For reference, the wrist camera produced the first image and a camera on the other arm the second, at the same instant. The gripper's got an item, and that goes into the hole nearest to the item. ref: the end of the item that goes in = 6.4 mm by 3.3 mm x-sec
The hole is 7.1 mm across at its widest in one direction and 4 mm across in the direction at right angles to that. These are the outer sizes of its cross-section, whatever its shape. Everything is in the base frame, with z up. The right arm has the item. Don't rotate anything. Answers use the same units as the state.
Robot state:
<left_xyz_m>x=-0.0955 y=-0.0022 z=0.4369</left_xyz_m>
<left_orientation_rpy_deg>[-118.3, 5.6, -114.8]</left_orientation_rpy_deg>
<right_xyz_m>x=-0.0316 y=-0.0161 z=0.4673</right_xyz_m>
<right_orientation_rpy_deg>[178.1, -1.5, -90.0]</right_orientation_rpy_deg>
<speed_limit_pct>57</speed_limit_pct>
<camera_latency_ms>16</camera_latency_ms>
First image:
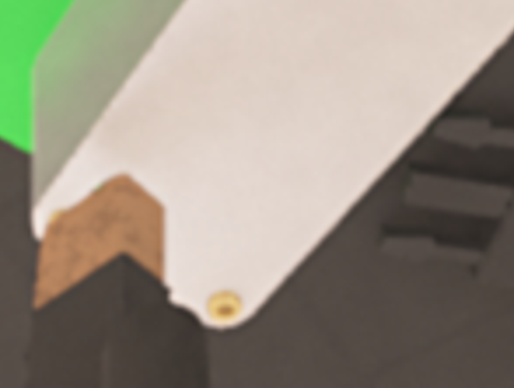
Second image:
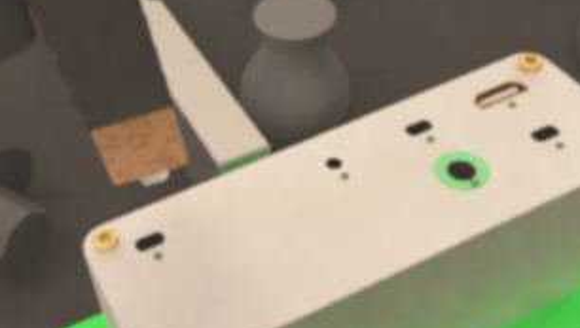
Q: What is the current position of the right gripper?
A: x=-0.0316 y=-0.0161 z=0.4673

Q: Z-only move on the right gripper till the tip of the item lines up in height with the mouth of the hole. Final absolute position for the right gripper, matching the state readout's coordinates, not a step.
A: x=-0.0316 y=-0.0161 z=0.4557
